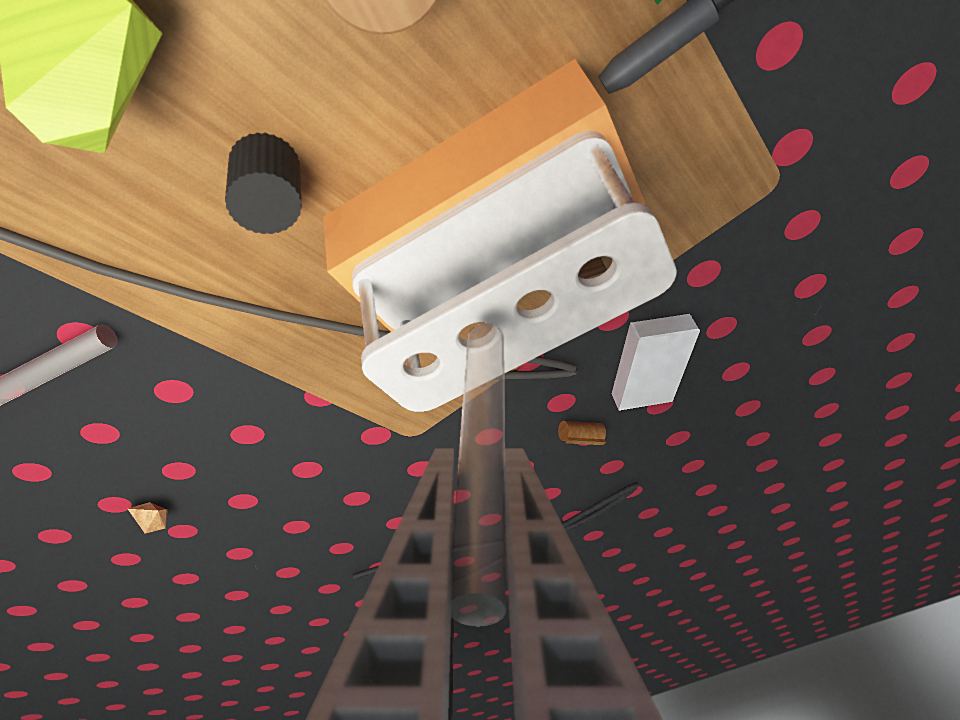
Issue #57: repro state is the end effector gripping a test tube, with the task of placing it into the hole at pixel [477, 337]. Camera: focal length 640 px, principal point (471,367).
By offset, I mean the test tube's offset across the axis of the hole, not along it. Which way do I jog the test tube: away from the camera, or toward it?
away
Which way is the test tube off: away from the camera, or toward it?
toward
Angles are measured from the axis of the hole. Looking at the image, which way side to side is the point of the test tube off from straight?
Right
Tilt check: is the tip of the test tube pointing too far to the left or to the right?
right
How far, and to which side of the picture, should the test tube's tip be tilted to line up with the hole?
10.3° to the left
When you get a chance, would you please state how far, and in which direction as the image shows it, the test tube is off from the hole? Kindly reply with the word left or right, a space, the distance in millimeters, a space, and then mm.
right 2 mm
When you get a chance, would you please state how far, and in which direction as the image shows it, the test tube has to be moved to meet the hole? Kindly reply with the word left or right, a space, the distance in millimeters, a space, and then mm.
left 2 mm
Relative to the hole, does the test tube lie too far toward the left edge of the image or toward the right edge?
It lies too far toward the right edge.
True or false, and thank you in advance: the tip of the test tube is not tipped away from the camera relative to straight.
False
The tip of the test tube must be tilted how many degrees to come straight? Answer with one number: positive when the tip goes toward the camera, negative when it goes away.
+15.0°
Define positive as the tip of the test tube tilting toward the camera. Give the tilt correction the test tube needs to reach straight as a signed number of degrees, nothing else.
15.0
